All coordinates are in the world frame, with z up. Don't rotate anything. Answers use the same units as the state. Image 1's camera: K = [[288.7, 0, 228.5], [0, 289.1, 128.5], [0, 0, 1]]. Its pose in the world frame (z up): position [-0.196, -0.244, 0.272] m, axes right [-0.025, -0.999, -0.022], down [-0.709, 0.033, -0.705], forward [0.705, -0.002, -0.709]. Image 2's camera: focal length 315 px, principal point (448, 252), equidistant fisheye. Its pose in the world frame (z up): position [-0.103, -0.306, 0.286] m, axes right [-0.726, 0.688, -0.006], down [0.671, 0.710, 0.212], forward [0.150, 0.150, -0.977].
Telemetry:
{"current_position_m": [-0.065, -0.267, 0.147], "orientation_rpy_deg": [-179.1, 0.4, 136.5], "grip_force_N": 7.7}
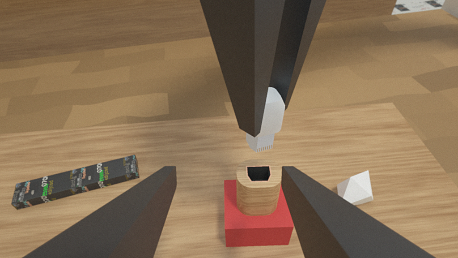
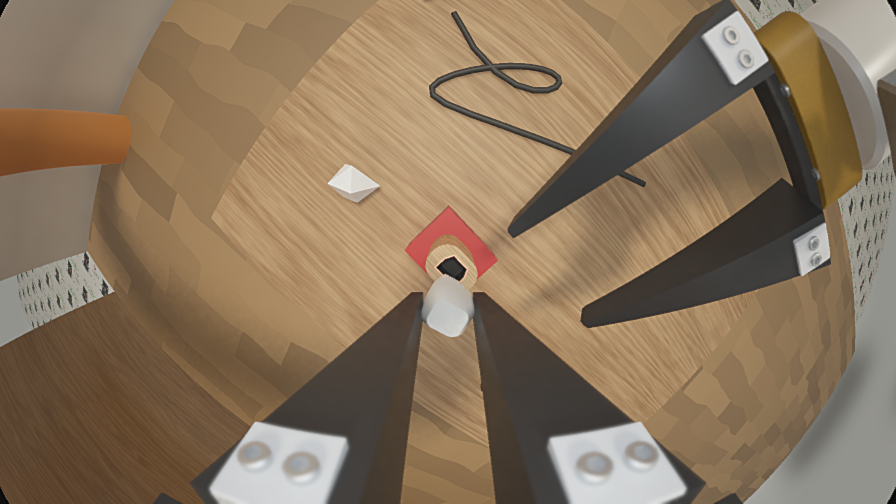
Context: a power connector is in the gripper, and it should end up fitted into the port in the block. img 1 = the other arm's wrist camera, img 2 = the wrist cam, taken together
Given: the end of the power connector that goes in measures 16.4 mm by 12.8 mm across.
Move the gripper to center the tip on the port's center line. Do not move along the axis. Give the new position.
[-0.068, -0.267, 0.147]
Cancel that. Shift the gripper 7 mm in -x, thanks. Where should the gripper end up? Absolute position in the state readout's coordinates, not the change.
[-0.072, -0.267, 0.147]
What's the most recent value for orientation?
[-179.1, 0.4, 136.5]
